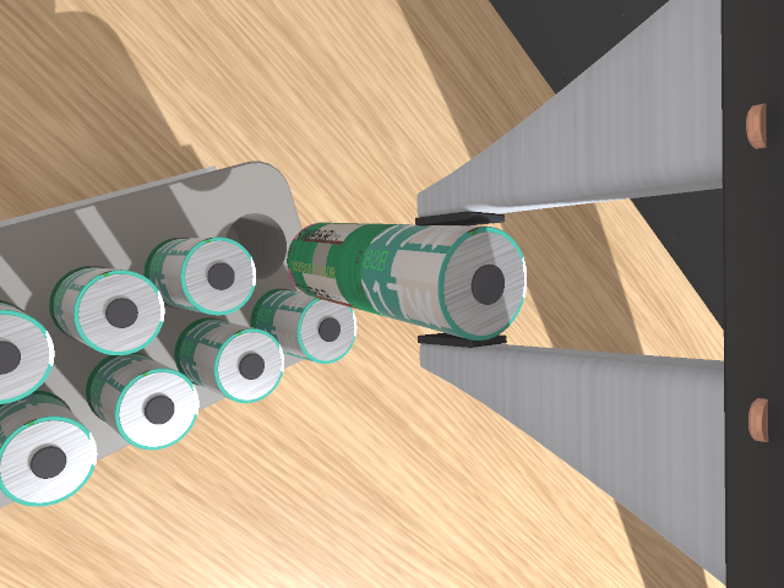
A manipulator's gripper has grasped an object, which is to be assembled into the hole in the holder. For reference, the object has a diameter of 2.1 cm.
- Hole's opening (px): (256, 246)
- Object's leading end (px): (321, 260)
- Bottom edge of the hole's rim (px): (257, 279)
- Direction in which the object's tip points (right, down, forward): [-0.52, -0.11, 0.85]
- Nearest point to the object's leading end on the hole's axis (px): (321, 245)
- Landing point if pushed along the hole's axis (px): (256, 259)
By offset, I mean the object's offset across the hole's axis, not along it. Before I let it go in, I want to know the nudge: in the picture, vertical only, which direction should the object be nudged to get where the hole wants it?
Up
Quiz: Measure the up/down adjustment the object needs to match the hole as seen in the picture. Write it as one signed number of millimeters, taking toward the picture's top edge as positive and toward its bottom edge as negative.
+4.2 mm
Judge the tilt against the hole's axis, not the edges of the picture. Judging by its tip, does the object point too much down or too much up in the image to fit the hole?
up
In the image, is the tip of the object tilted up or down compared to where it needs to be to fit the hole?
up
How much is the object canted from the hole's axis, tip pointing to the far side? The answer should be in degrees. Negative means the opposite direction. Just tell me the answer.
5
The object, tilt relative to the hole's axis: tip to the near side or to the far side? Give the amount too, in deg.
Far side, 5 deg
